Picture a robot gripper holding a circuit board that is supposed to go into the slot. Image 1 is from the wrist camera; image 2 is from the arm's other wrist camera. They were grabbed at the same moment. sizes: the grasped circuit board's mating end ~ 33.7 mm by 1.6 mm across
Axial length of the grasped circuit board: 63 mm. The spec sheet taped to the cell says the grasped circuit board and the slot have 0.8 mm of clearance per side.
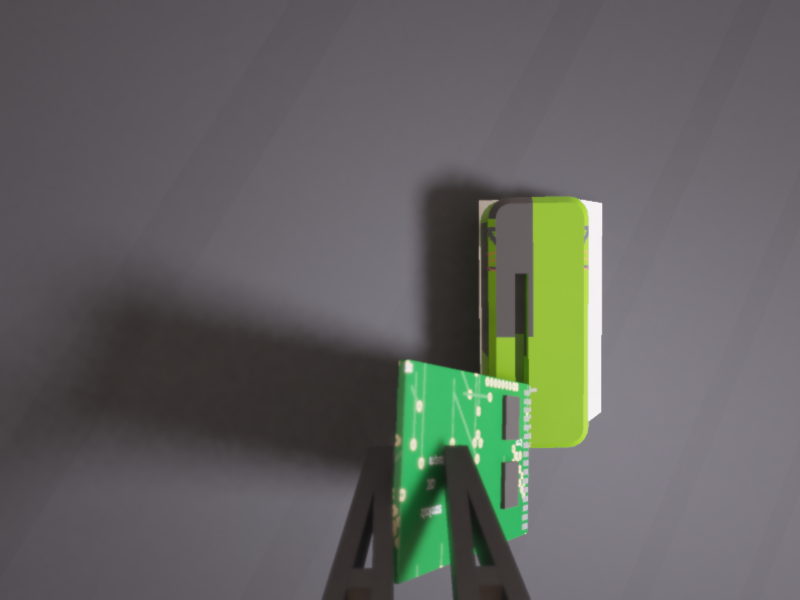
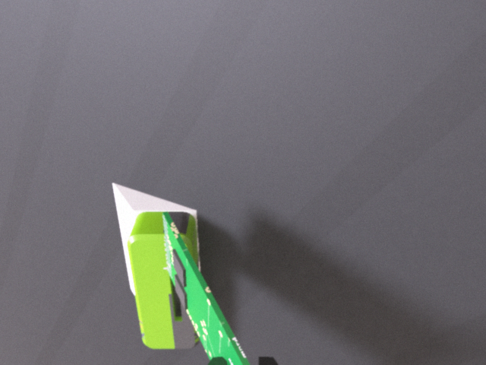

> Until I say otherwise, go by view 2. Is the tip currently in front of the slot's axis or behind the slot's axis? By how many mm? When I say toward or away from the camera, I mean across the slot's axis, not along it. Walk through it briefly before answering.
View 2: tip at (167, 244), slot at (175, 288)
View 1: tip at (525, 457), slot at (521, 347)
Let g be the gap along the axis, d the offset away from view 2's camera, and s the offset to the right in view 2
s ≈ -6.0 mm
In view 2 it looks -14.4 mm out along the axis: 0.7 g + 0.71 d + 0.02 s = -14.4
In view 1 it looks 19.4 mm across the axis (down is positive): -0.9 d + 0.43 s = 19.4
Solving: g = 4.4 mm, d = -24.4 mm
Answer: 24.4 mm in front

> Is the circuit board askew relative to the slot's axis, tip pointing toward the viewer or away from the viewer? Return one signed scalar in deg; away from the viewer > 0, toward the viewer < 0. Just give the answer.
-8

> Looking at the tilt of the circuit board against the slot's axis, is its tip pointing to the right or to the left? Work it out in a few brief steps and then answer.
Tip at (167, 244)
30 mm back along its center line: (203, 315)
If it were straight, that would be at (151, 309)
The difference has a component of 52.7 px to the right
At about 3.4 px/mm, that's 52.7 / 3.4 = 15.5 mm
Its back end leans asin(15.5 / 30) = 31° that way, so its tip points to the left
Answer: Left

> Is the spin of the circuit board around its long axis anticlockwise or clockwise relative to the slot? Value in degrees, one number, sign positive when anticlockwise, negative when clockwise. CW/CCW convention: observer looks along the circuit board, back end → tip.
0

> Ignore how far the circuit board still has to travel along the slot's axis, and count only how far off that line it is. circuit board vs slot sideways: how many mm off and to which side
6.0 mm, left
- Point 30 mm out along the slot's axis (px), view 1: (550, 370)
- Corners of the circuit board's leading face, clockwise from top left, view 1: (523, 384), (529, 384), (527, 532), (521, 532)
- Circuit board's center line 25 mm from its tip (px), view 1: (486, 460)
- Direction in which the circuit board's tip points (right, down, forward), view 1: [0.47, 0.17, 0.86]
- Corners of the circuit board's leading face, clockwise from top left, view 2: (162, 212), (167, 210), (172, 271), (168, 272)
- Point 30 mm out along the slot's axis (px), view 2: (162, 354)
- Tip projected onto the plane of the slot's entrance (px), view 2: (169, 236)
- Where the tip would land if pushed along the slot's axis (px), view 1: (522, 451)
